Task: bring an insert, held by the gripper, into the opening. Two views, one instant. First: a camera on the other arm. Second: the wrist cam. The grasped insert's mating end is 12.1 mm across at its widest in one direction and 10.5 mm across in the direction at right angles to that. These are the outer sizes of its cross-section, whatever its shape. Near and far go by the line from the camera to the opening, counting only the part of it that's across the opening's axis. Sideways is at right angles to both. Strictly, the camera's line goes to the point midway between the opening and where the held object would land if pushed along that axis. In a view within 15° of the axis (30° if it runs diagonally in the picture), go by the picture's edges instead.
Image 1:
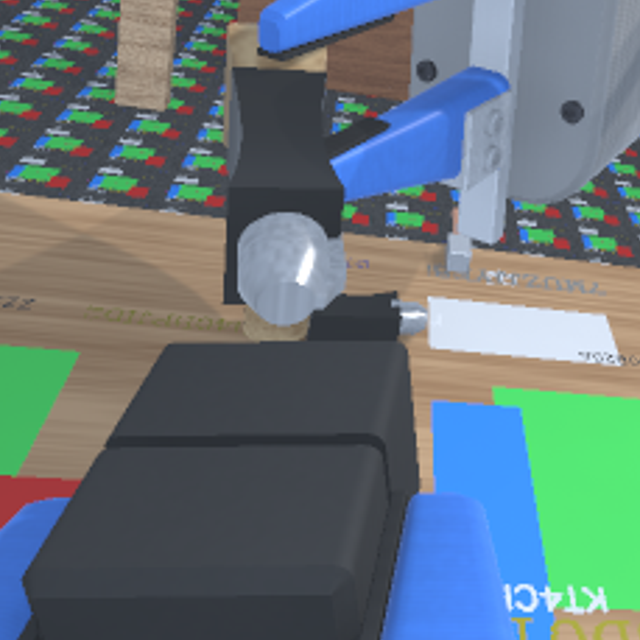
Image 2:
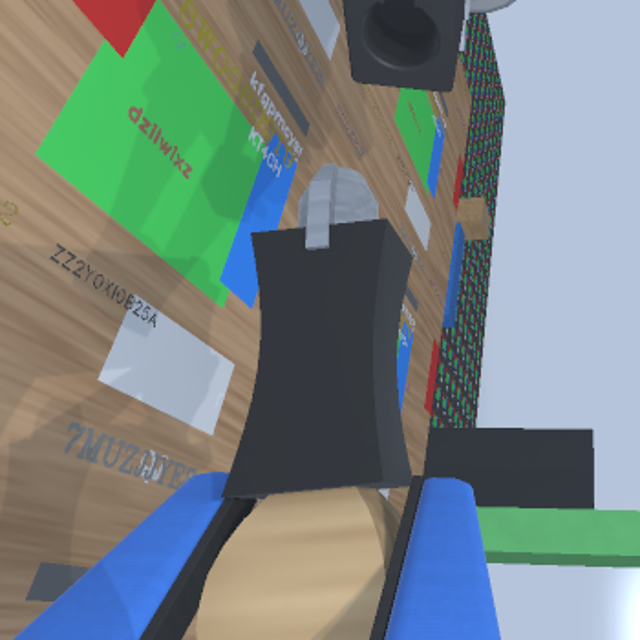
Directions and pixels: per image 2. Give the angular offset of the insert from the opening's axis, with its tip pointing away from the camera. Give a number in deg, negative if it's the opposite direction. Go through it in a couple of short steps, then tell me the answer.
If it were straight, the insert would be seen about 47° from end-on
It's seen about 61° from end-on
Its rear end leans 61 - 47 = 14° away from the camera, so its tip points toward the camera
Answer: -14
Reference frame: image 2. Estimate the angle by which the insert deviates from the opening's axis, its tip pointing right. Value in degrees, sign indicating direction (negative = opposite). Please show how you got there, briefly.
Tip at [340, 178]
50 mm back along its center line: [321, 579]
If it were straight, that would be at [220, 569]
The difference has a component of 106.5 px right
At about 10.58 px/mm, that's 106.5 / 10.58 = 10.1 mm
Its rear end leans asin(10.1 / 50) = 12° that way, so its tip points left
Answer: -12
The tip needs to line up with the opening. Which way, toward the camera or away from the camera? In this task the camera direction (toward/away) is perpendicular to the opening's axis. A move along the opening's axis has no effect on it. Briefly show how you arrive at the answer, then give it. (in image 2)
Image 2: tip at [340, 178], opening at [400, 36]
Image 1: tip at [286, 303], opening at [297, 419]
Let g be the gap along the axis, d the offset away from image 2's camera, and s the offset to the right in image 2
s ≈ -2.4 mm
In image 2 it looks 21.2 mm out along the axis: 0.55 g + 0.83 d + 0.02 s = 21.2
In image 1 it looks 11.3 mm out along the axis: 0.68 g - 0.46 d + 0.56 s = 11.3
Solving: g = 24.8 mm, d = 9.2 mm
Answer: toward
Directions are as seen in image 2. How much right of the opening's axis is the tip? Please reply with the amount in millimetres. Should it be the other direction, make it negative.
-2.4
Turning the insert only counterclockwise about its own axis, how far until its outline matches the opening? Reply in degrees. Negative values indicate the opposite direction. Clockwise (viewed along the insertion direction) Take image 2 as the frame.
-12
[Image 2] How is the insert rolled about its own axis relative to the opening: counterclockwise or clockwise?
counterclockwise
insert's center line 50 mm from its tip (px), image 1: [274, 93]
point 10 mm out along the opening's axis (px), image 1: [324, 347]
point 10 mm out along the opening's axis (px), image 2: [389, 73]
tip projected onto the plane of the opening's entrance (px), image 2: [372, 76]
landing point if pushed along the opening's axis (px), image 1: [212, 463]
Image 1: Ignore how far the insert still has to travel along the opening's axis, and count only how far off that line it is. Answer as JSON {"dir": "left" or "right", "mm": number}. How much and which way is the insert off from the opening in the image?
{"dir": "left", "mm": 5.3}
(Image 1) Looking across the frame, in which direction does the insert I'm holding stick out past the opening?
To the left.
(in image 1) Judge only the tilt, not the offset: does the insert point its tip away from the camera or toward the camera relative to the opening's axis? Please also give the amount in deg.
0°
